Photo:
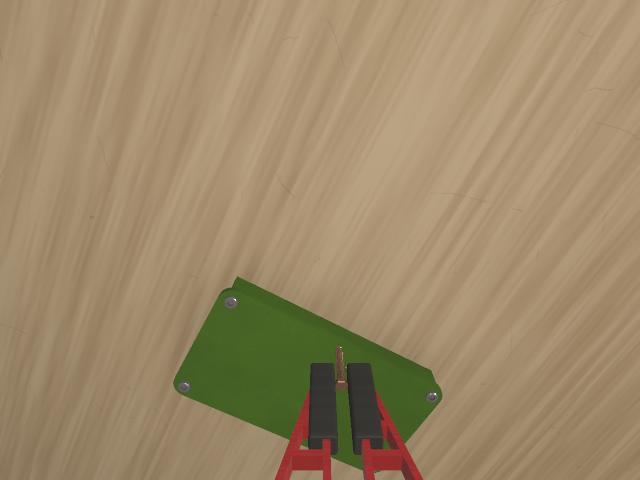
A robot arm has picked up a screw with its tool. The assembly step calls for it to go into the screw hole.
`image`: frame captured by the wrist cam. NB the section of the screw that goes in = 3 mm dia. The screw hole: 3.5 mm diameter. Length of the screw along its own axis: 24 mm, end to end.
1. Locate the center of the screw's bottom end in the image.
(338, 348)

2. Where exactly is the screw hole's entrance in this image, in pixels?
(348, 369)

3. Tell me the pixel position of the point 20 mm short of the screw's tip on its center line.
(340, 380)

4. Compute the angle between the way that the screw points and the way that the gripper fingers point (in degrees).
0 deg

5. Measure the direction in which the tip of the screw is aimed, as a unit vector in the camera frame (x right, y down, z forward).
[0.00, -0.37, 0.93]

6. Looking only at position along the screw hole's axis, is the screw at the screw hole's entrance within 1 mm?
yes

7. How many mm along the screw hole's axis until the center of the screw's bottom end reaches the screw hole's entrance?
0.1 mm

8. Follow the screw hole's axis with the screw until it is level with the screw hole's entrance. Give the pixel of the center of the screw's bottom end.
(338, 348)

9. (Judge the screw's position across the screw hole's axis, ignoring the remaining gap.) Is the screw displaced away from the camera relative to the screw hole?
No
